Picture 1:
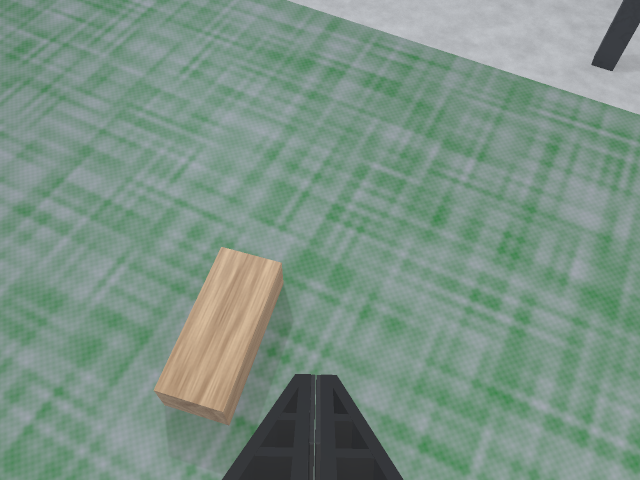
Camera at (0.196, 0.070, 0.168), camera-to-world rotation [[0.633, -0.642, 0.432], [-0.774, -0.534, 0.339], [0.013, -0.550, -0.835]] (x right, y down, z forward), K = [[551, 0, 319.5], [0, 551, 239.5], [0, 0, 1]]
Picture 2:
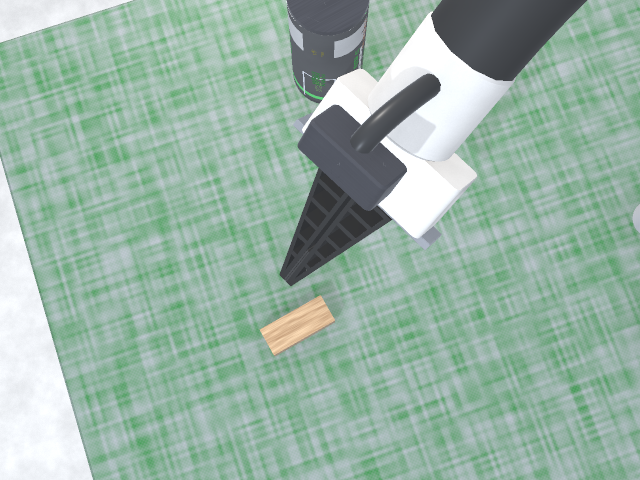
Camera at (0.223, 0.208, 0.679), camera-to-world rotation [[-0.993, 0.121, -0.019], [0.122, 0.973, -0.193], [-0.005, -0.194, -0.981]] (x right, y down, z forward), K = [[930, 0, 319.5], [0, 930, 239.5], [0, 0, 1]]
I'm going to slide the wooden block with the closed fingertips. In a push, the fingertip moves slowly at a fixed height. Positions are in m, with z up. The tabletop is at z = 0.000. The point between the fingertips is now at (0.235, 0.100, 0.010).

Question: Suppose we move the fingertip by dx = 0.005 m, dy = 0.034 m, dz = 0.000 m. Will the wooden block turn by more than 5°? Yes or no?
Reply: Yes

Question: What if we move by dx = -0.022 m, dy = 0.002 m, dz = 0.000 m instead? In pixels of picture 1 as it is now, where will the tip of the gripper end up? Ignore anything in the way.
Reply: (257, 455)
